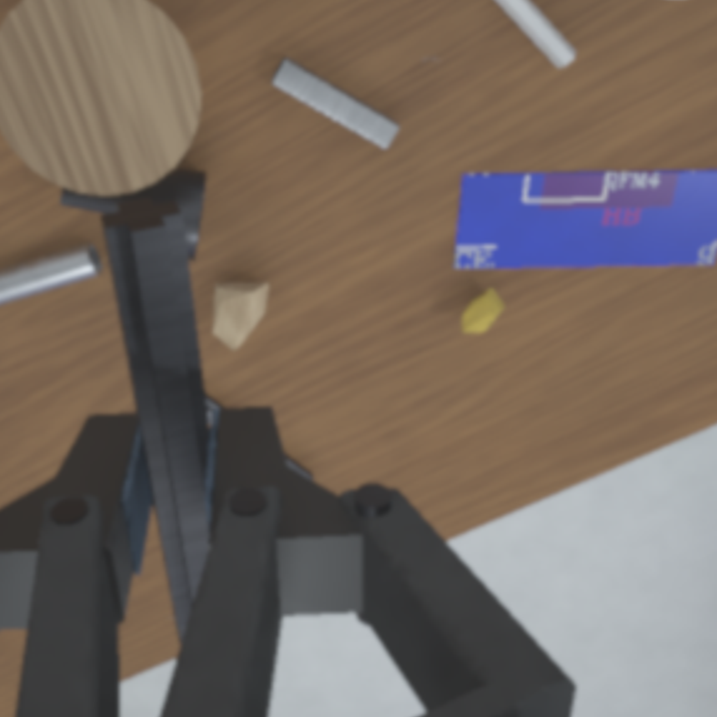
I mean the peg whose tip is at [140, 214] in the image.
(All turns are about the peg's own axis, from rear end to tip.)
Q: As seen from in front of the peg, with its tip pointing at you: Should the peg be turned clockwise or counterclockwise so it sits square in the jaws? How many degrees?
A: Clockwise, 19°

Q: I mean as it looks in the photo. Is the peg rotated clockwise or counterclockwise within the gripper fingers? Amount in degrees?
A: Counterclockwise, 19°
